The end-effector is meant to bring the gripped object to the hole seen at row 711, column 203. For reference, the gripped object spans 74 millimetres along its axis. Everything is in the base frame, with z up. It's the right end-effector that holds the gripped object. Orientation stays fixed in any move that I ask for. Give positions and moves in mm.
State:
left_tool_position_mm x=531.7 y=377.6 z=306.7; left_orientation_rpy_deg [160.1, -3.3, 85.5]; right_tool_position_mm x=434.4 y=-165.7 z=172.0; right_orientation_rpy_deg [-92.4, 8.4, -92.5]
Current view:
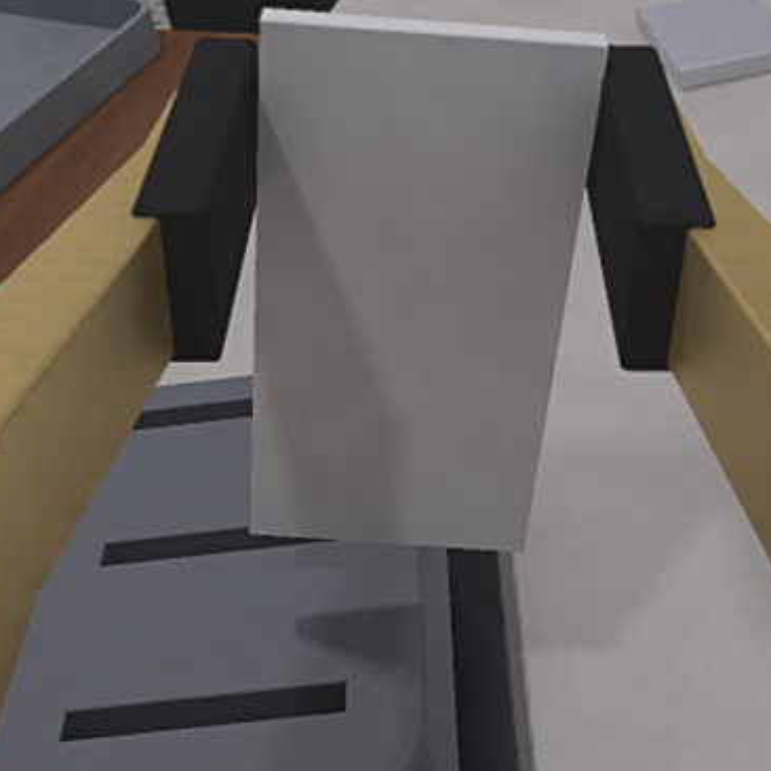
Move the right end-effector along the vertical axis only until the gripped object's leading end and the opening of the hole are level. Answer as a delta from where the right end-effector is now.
x=0.0 y=0.0 z=-12.1
